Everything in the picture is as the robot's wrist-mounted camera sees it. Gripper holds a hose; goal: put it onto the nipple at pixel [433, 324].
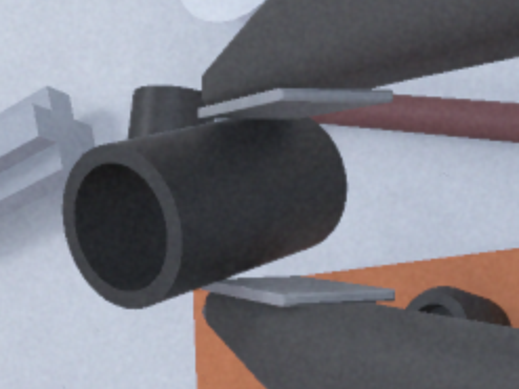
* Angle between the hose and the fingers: 64°
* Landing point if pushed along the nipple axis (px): (430, 240)
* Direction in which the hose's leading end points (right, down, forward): [0.74, -0.19, 0.64]
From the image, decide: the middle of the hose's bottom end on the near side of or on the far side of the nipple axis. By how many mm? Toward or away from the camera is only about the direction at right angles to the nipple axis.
5.3 mm to the far side
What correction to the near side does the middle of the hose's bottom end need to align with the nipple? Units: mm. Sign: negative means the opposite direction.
5.3
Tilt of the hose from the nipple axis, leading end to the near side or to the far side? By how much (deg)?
3° to the near side
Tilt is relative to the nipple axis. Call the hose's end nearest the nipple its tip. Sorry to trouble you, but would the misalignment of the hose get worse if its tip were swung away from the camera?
No
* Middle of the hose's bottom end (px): (286, 180)
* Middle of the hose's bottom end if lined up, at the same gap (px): (287, 288)
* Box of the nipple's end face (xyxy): [401, 291, 467, 357]
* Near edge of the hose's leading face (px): (347, 199)
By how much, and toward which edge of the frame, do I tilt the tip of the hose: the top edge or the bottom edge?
22° toward the bottom edge
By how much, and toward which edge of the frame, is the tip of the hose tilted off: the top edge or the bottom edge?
22° toward the top edge
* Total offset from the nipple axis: 14.3 mm
